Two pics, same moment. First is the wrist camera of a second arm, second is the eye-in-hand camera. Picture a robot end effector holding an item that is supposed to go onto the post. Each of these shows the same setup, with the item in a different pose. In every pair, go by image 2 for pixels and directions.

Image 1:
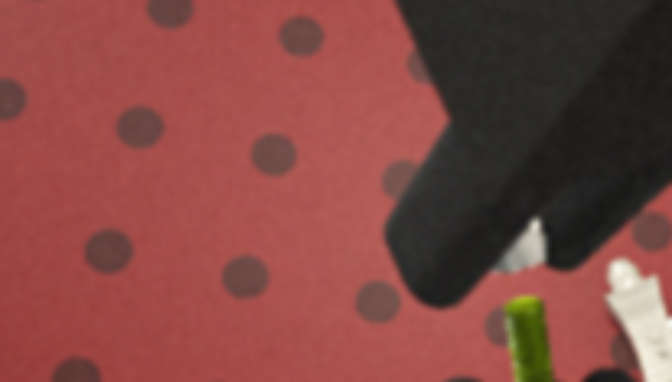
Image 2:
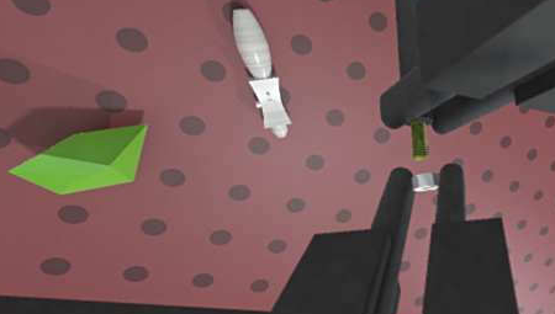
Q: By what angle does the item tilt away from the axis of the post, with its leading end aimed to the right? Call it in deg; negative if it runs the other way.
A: -4

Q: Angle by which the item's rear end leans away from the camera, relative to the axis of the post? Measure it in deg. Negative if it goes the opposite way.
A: -1

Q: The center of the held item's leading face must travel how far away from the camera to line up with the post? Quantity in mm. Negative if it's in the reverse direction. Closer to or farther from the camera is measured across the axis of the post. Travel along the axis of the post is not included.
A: +1.0

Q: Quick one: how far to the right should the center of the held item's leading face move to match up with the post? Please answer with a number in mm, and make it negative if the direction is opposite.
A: -1.6

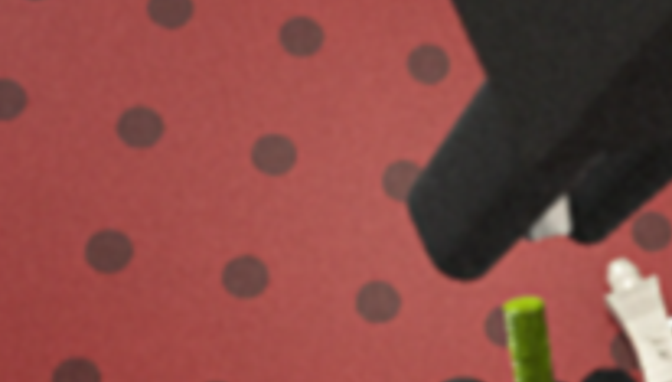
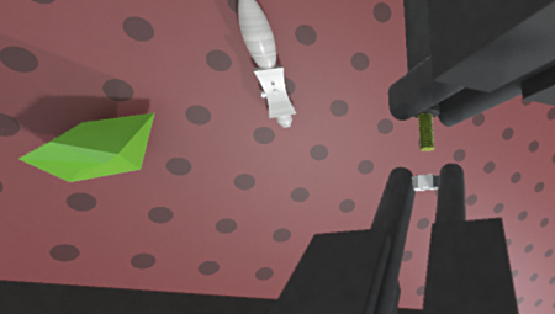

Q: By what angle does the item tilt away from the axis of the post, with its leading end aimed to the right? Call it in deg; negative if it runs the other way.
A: 0

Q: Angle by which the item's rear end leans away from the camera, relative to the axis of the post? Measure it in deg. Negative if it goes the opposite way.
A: +2

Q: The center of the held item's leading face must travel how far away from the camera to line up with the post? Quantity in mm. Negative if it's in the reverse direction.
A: +3.6

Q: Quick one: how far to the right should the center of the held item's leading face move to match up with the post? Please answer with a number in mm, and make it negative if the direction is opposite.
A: +1.3

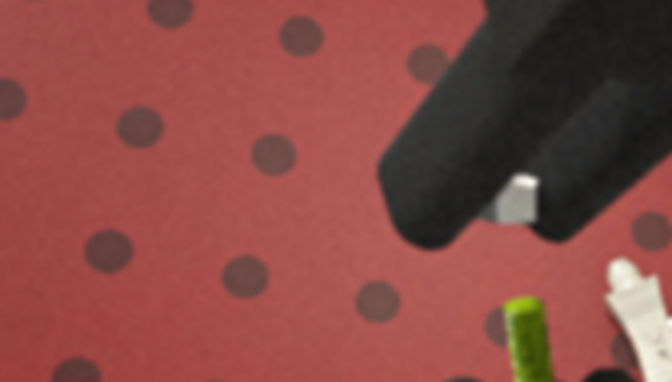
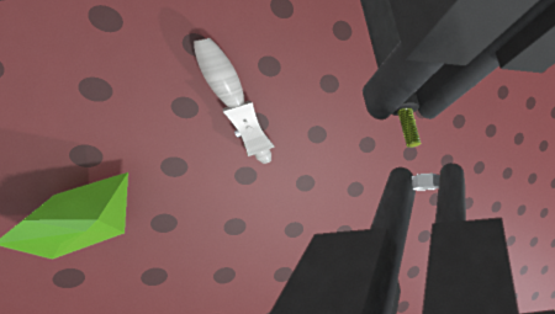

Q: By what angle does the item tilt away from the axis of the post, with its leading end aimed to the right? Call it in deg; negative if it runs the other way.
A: +11

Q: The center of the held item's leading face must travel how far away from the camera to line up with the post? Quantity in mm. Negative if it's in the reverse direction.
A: -1.2

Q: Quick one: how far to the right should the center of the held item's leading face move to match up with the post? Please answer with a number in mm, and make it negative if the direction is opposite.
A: -1.4

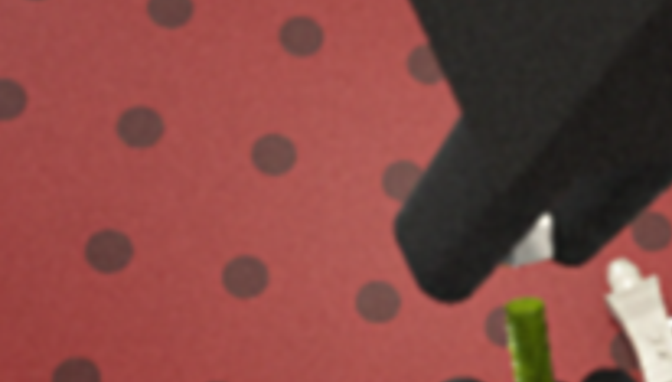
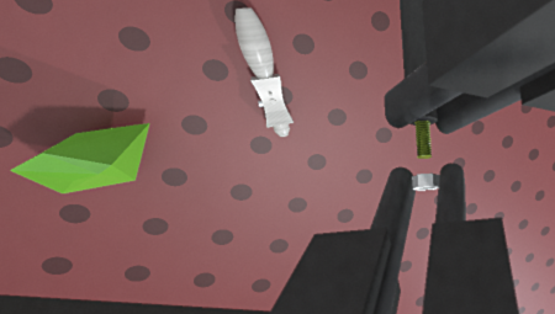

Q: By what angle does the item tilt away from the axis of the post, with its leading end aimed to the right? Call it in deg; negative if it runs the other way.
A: 0

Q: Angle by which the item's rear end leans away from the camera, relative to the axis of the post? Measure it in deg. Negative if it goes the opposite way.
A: 0

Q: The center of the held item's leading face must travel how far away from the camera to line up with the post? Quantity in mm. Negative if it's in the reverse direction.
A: 0.0

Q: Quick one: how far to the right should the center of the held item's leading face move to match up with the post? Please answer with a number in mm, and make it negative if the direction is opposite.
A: 0.0
